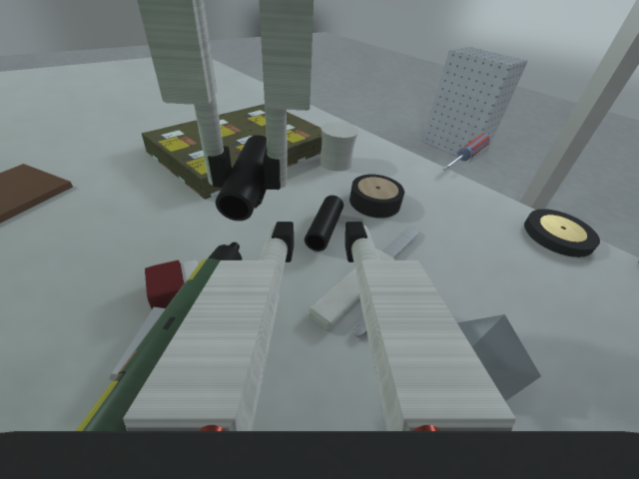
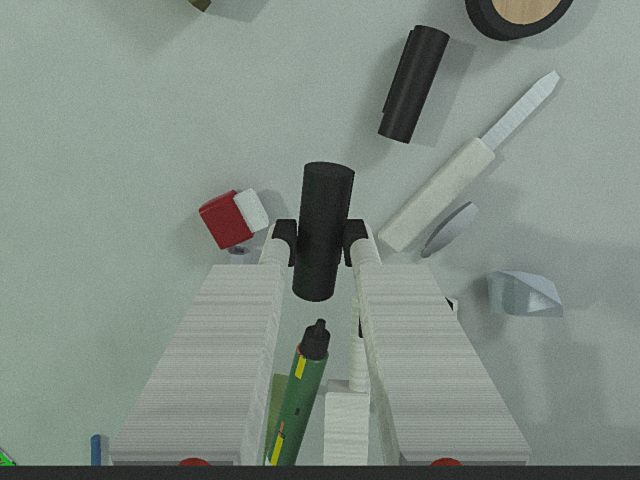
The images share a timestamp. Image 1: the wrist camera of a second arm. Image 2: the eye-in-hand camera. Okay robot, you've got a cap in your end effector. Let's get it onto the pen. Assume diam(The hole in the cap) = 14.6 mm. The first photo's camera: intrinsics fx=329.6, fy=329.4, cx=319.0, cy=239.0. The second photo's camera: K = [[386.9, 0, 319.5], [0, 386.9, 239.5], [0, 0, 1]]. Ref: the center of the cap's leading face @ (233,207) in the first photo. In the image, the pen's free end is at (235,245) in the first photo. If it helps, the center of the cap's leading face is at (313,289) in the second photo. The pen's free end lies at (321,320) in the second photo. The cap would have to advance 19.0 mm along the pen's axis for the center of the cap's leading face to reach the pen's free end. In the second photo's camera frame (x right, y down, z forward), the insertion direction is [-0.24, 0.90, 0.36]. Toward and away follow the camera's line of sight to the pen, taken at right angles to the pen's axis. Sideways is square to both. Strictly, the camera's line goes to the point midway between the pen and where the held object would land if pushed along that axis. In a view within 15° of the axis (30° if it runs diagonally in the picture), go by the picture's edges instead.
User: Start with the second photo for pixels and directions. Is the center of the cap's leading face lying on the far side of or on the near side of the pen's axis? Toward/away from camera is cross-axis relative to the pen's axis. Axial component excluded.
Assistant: Near side
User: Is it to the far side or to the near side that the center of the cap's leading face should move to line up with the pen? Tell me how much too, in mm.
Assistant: 7.6 mm to the far side
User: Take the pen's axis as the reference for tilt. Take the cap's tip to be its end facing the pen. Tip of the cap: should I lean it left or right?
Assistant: Left.
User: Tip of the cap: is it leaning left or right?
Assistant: Right.
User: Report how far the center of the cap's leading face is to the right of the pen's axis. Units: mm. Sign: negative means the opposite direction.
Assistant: -7.7
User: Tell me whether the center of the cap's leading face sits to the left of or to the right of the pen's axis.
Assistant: Left
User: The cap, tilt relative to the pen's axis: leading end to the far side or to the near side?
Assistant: Far side
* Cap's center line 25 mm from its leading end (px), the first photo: (247,177)
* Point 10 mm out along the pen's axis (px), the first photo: (244,232)
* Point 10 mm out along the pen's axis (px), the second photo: (326,303)
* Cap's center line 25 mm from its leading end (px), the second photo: (319,239)
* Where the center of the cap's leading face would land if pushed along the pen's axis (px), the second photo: (303,325)
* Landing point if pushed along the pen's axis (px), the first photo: (215,230)
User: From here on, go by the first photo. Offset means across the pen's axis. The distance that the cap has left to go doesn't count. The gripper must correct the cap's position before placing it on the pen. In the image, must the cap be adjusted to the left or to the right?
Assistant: To the right
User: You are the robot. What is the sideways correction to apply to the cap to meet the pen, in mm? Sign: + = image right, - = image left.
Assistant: +10.8 mm
